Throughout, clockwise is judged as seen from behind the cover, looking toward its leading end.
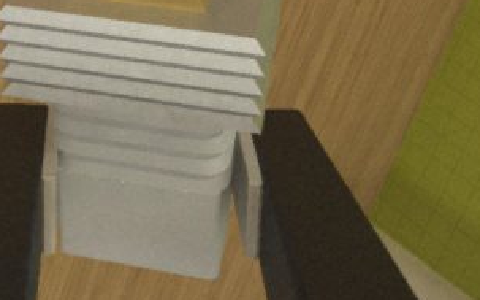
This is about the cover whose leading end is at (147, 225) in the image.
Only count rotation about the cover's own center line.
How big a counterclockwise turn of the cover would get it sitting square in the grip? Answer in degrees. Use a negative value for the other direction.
13
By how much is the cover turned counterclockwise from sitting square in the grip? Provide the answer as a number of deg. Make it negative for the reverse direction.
-13
